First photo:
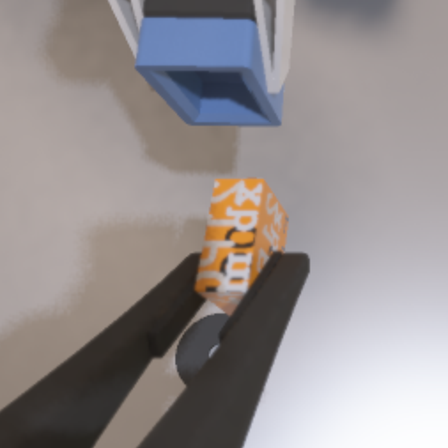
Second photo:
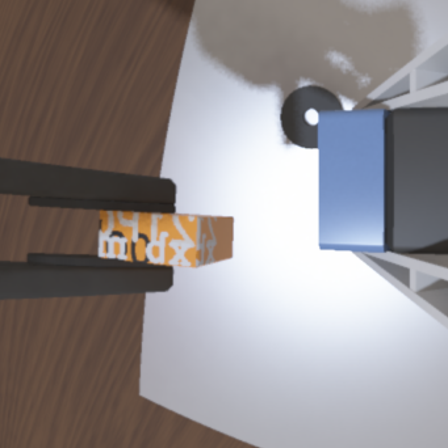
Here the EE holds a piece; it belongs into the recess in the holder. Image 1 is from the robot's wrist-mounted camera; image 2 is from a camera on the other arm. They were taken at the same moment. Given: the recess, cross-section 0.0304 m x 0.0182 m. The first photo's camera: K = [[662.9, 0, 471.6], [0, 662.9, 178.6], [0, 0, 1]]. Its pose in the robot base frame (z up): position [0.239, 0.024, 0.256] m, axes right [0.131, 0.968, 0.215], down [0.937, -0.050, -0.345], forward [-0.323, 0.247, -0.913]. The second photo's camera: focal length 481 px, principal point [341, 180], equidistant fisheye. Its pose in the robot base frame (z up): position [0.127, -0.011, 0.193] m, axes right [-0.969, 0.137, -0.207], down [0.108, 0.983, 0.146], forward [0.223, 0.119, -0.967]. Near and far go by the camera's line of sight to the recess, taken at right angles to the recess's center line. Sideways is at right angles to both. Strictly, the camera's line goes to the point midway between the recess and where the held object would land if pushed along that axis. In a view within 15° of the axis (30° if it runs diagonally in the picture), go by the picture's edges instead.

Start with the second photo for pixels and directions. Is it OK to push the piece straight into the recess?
No. Tilt the piece's back end 9° away from the camera, pivoting on its leading end. Turn it 4° clockwise, as seen from its back end. Shift the piece 14.8 mm up in the image and 6.6 mm away from the camera. Then push it straight in.

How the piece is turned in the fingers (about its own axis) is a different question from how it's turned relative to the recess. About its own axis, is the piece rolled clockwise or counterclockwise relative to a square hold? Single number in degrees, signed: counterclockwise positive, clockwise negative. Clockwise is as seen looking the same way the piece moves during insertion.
0
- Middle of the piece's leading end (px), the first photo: [254, 197]
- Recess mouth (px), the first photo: [215, 99]
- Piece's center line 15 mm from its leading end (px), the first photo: [246, 254]
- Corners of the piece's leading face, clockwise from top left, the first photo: [218, 177], [262, 177], [286, 214], [247, 214]
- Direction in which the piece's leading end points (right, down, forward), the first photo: [0.00, -0.90, 0.43]
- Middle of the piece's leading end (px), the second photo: [217, 239]
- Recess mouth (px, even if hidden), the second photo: [345, 180]
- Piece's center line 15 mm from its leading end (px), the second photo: [163, 235]
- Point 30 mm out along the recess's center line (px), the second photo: [231, 180]
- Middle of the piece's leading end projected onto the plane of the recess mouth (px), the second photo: [335, 245]
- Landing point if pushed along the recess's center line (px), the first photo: [263, 88]

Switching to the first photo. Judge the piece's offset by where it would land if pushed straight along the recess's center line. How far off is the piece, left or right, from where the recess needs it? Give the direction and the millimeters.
11.6 mm right

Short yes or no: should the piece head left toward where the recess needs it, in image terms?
Yes
